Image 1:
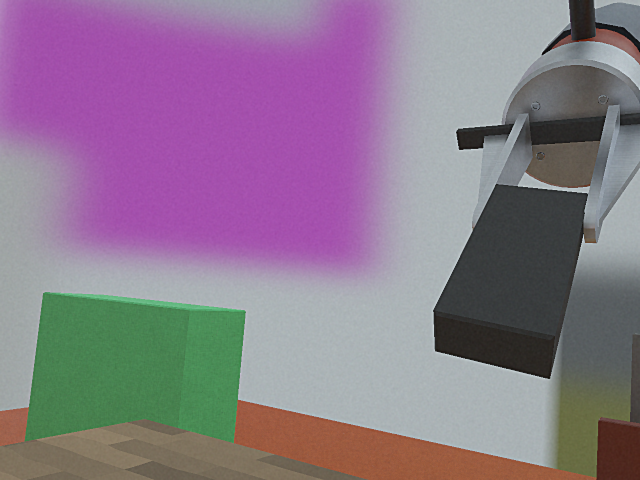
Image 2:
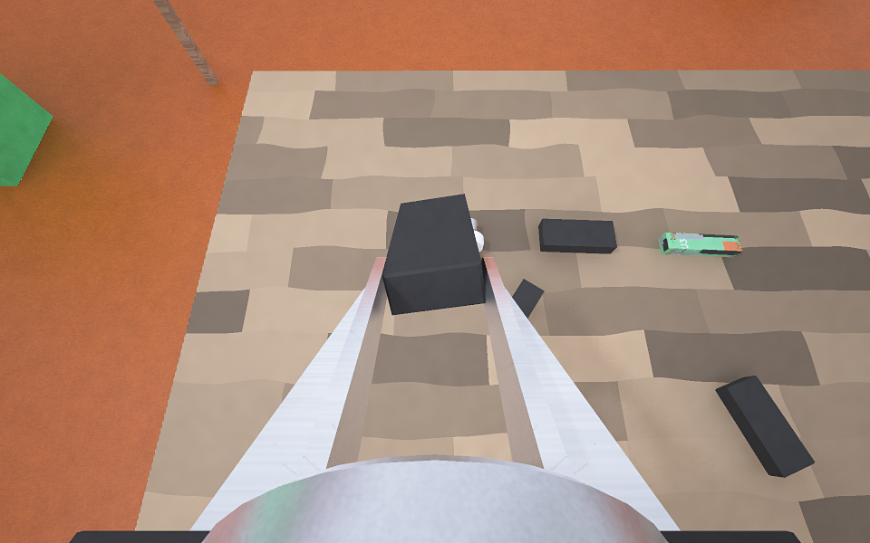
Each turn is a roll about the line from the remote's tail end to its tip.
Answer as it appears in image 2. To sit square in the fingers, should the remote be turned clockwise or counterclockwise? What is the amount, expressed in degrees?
9° clockwise
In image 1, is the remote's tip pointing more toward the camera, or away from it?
Toward
